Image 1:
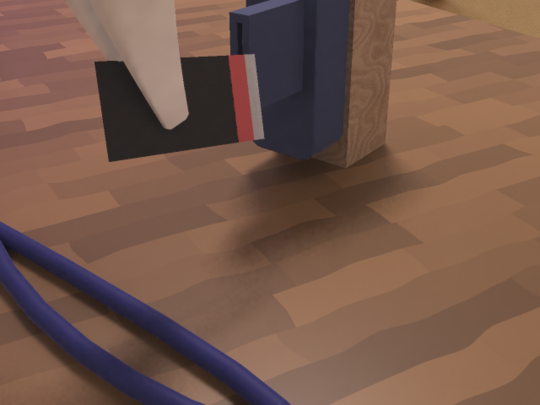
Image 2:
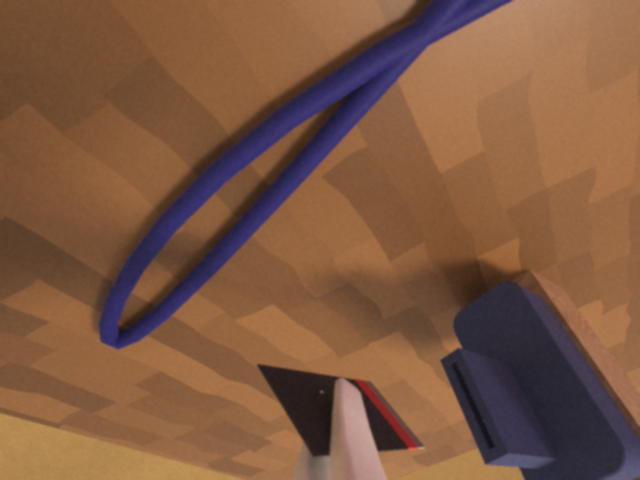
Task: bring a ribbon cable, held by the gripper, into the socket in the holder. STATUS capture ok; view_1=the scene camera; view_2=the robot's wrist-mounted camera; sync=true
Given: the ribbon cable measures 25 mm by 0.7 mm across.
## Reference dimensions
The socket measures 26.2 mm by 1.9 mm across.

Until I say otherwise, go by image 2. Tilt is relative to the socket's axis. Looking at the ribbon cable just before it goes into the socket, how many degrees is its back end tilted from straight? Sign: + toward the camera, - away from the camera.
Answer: +14°
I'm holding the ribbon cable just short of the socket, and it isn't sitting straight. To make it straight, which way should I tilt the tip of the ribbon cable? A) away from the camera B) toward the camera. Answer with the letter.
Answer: B
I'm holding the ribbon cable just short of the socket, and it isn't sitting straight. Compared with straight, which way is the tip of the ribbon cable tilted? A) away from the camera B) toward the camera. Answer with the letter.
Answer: A
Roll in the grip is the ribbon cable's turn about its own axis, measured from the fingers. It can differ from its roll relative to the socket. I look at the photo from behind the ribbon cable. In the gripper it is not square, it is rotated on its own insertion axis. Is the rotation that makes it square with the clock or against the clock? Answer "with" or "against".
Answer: with
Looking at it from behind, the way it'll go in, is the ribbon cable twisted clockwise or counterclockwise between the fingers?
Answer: counterclockwise
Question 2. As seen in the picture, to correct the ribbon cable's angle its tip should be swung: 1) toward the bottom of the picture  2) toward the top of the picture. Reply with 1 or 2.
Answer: 1
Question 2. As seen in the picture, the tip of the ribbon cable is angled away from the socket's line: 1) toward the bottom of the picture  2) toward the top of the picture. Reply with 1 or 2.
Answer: 2
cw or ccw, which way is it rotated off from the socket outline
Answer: ccw
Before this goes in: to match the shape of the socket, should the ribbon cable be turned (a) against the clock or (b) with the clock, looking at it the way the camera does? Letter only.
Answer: b
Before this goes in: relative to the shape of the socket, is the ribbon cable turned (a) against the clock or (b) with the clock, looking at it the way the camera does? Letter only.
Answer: a
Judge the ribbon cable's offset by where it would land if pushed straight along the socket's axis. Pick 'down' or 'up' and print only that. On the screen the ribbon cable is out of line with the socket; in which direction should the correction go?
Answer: up
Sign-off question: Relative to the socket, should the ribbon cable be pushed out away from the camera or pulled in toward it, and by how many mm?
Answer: In toward the camera, 16.9 mm
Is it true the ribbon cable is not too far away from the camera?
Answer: No
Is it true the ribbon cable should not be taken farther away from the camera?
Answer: Yes
